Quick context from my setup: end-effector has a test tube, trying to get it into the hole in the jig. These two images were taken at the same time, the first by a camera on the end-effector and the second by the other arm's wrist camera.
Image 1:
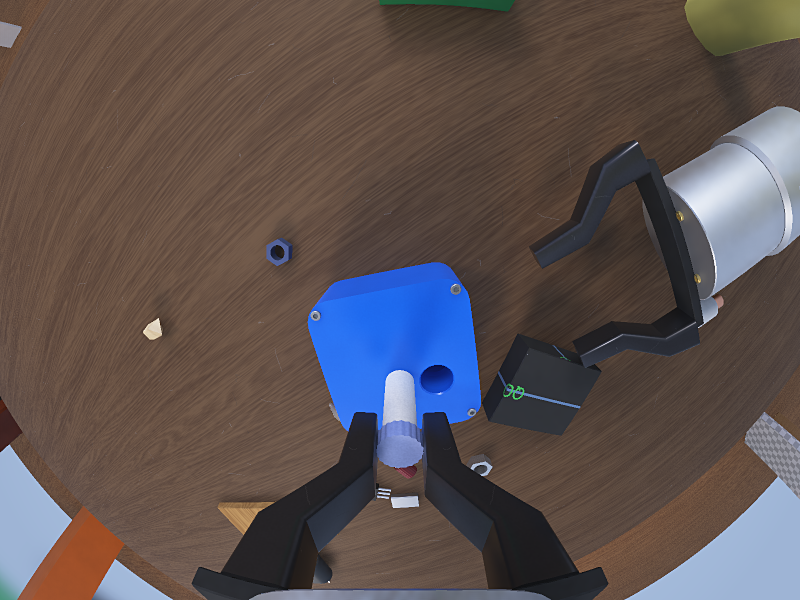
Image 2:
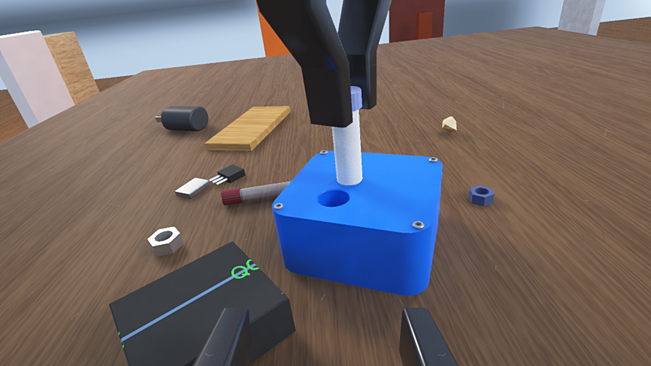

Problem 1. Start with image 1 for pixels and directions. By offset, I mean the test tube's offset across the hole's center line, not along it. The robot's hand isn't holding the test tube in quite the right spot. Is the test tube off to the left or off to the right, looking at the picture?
It's off to the left.
